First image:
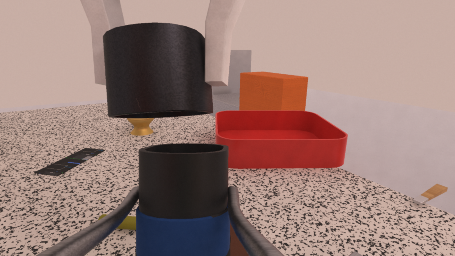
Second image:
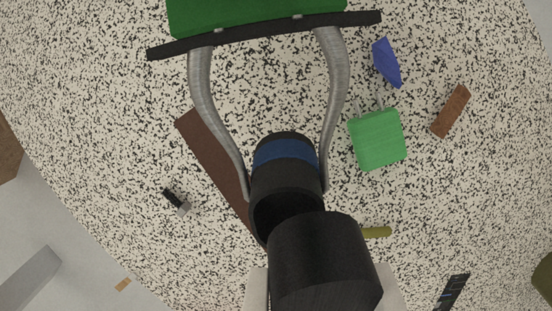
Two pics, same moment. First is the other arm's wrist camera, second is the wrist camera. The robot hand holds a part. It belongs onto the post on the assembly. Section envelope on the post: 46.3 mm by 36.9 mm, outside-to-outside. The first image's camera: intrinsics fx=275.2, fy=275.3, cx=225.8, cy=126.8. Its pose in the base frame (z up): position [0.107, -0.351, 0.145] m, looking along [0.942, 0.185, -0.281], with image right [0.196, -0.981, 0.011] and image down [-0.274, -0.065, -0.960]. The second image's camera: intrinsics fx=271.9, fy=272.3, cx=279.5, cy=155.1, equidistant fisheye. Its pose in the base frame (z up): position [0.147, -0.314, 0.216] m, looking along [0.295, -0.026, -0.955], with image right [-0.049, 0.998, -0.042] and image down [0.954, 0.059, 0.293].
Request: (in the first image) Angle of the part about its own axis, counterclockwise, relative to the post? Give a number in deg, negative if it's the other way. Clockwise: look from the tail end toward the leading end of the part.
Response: -7
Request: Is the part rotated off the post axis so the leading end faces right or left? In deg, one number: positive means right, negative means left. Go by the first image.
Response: 4
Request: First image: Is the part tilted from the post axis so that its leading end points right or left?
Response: Right
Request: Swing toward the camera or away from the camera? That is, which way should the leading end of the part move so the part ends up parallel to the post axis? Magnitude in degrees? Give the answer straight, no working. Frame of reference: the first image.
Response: Away, 2°
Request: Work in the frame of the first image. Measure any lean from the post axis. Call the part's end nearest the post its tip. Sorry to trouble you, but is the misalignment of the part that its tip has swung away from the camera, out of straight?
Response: No
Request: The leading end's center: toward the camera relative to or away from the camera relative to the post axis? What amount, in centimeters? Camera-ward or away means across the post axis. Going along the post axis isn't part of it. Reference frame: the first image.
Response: Away, 0.67 cm
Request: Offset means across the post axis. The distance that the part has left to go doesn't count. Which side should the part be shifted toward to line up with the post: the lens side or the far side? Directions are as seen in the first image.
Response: the lens side
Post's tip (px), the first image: (186, 147)
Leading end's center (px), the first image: (165, 115)
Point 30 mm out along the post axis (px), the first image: (187, 80)
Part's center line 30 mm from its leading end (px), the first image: (160, 50)
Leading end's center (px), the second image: (313, 250)
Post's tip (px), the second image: (288, 223)
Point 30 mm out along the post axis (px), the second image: (289, 275)
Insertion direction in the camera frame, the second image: [0.00, -0.53, 0.85]
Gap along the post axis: 1.45 cm
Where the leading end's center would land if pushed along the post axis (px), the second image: (310, 227)
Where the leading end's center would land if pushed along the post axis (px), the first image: (165, 146)
